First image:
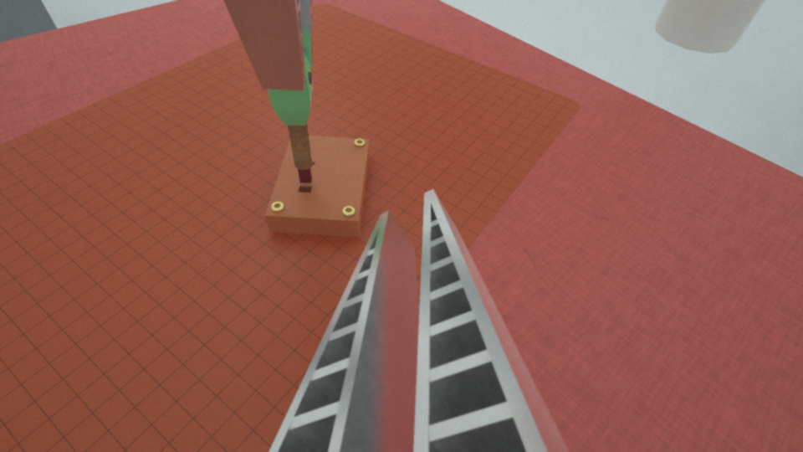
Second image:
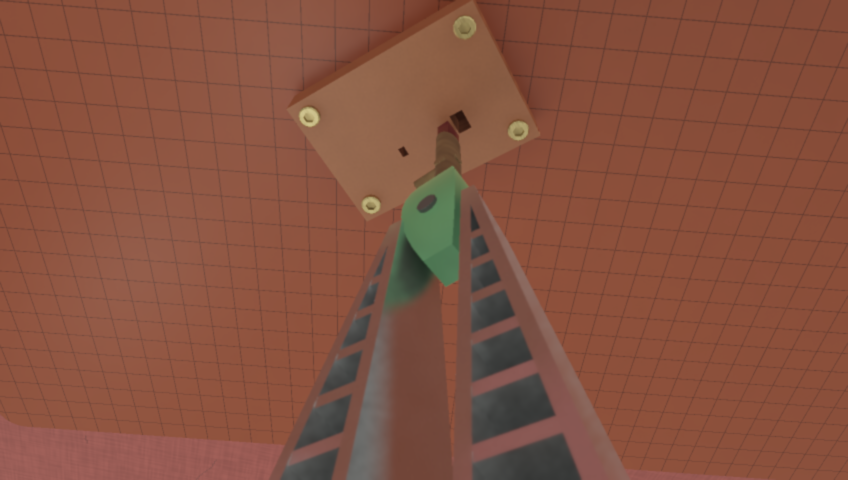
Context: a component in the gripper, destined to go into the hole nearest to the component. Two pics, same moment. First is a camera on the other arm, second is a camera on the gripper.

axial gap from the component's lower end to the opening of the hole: 2.3 mm
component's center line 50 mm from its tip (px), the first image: [293, 101]
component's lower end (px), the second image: [448, 130]
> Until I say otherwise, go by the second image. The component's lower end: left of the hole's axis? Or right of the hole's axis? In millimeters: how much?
left, 4.1 mm
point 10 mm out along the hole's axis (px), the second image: [461, 133]
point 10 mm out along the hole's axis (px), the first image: [302, 175]
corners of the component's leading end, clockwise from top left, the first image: [300, 178], [312, 178], [311, 183], [300, 183]
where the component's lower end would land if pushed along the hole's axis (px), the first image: [306, 183]
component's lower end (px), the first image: [306, 180]
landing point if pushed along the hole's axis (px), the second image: [448, 128]
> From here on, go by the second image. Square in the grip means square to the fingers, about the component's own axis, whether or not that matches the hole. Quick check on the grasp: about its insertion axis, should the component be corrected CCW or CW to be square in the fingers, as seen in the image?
CW
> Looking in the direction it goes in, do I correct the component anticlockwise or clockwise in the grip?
clockwise
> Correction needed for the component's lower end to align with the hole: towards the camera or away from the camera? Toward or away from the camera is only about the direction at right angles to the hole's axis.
towards
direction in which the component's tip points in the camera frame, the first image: [-0.06, 0.65, 0.76]
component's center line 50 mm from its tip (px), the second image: [448, 206]
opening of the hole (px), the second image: [460, 121]
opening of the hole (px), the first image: [305, 189]
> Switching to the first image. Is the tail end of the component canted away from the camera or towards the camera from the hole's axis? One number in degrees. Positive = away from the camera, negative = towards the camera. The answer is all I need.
0
